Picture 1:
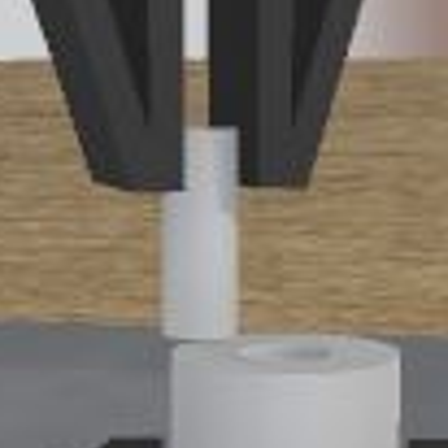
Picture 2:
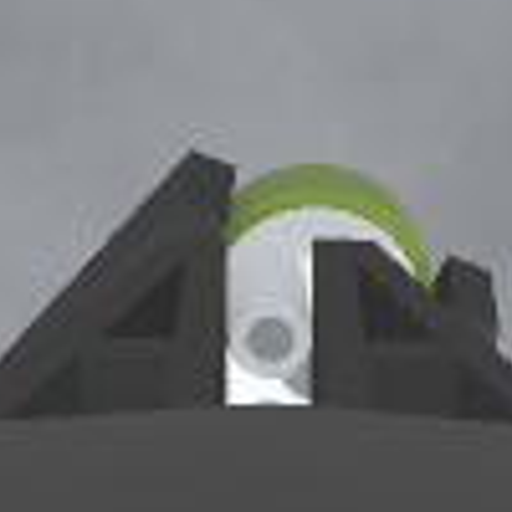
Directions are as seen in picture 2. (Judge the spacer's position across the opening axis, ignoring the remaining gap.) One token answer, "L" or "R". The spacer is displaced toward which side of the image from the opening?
L
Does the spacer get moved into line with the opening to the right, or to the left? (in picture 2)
right
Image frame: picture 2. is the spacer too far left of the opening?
yes
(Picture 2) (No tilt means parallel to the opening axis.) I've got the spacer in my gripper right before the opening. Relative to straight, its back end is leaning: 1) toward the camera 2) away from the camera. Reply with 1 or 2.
1
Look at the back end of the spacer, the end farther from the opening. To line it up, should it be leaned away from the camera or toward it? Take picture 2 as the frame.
Away
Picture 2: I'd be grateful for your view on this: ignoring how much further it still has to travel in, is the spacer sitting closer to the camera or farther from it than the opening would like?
closer
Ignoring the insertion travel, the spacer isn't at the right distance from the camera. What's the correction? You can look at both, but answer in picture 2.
Move it farther from the camera.
